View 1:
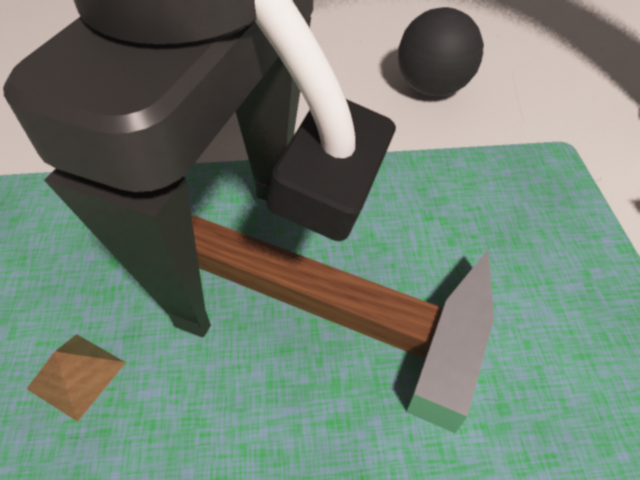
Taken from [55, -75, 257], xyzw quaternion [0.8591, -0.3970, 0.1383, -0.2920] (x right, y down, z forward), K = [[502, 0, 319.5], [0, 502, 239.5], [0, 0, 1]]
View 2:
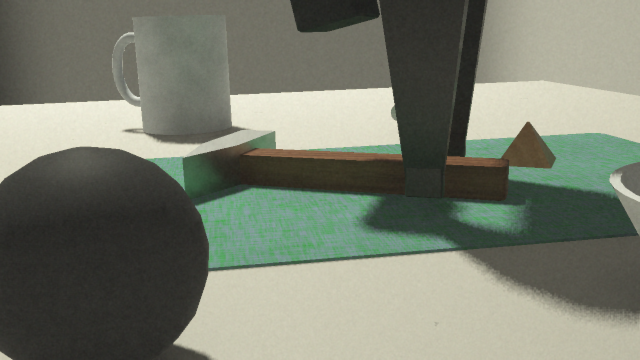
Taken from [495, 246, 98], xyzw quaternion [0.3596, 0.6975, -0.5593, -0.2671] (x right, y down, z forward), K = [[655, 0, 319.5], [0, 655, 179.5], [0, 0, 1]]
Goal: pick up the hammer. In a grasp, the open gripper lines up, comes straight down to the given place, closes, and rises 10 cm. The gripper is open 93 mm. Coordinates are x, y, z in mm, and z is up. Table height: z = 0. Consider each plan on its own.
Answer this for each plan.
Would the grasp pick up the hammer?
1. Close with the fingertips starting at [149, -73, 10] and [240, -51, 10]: No.
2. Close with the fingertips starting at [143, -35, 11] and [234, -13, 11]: Yes.
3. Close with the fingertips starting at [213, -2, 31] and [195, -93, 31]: No.
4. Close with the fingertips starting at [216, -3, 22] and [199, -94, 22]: Yes.
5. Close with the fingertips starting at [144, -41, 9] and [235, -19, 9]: Yes.
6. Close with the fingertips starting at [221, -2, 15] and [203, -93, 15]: Yes.
